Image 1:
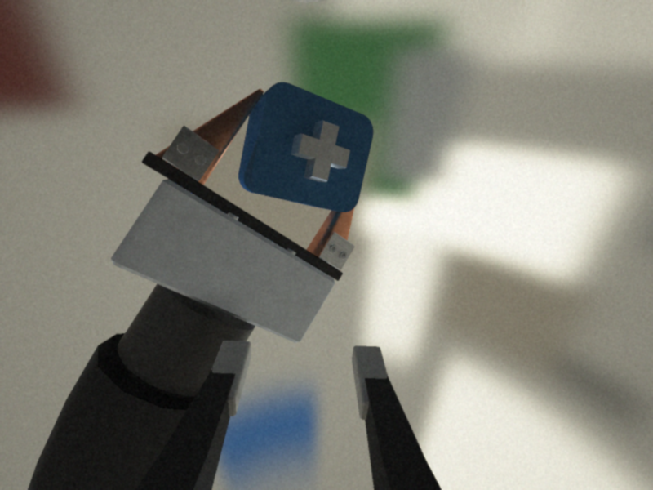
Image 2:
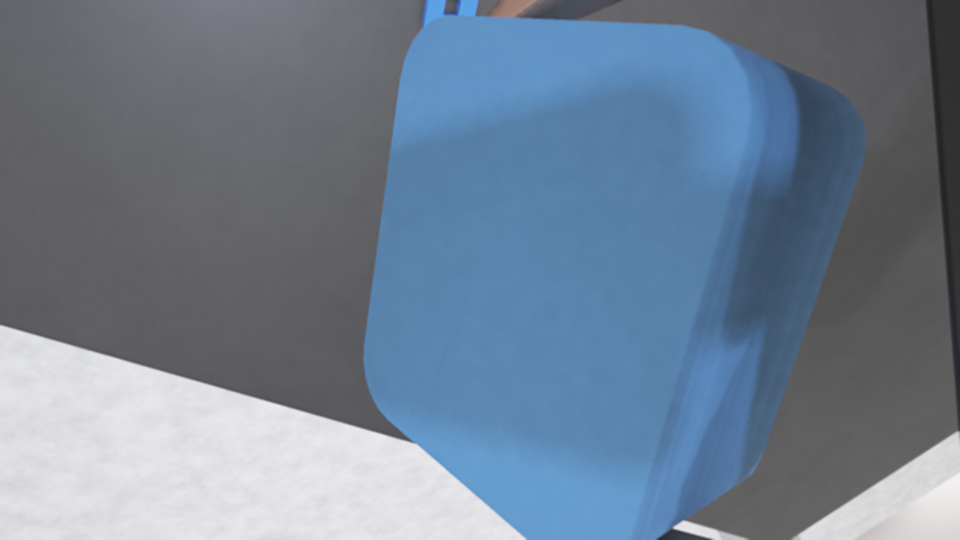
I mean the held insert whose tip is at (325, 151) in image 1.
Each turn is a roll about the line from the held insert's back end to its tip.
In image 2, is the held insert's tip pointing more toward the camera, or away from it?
Away
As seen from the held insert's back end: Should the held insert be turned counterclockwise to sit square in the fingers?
Yes
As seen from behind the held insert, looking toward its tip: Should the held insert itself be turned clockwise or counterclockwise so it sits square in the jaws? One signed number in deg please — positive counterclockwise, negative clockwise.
21
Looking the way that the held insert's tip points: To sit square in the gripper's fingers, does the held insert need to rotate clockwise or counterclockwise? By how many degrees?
21° counterclockwise
